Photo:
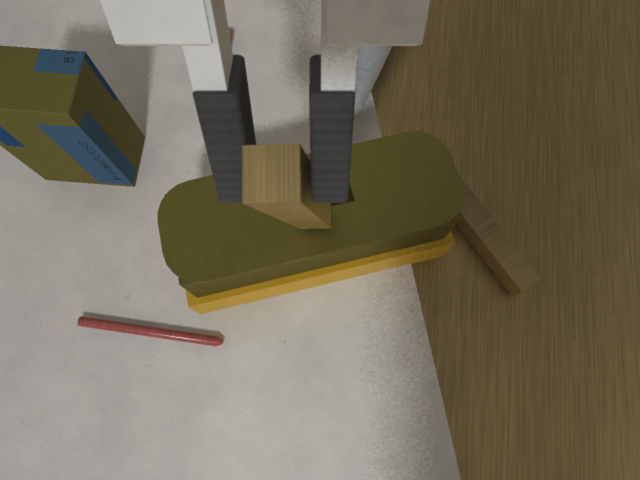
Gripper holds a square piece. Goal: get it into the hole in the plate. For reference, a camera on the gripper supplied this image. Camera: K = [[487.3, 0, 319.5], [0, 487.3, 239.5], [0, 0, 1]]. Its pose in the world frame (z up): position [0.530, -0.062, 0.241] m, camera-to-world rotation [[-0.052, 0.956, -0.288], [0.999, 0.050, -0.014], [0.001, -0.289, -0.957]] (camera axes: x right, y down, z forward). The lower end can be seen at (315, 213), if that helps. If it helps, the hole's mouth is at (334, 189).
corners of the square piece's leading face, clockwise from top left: (300, 198), (330, 197), (331, 228), (300, 228)
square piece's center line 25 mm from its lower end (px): (308, 206)
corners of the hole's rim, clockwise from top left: (314, 178), (346, 171), (354, 200), (322, 208)
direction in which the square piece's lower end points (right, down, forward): [0.09, 0.03, 1.00]
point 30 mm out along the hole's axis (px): (337, 156)
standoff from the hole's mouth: 5 mm
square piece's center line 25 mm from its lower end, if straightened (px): (315, 188)
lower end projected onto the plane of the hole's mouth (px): (315, 217)

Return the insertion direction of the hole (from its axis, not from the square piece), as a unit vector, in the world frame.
[0.00, 0.00, -1.00]

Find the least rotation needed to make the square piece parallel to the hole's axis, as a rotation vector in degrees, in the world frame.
[-5, -15, 0]

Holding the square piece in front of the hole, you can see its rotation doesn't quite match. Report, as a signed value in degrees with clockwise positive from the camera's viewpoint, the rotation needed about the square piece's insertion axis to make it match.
-14 degrees

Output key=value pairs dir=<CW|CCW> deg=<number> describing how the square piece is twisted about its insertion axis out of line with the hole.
dir=CW deg=14

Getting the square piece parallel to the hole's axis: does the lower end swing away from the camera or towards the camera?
towards

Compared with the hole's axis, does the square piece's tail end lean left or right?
left

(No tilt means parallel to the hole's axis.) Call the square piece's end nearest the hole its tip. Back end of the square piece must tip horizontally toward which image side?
Right

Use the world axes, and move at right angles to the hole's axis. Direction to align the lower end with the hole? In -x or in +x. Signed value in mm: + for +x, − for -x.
-12

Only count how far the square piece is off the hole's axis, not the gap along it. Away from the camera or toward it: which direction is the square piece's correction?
Away from the camera.

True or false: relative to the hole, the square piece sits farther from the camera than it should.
False
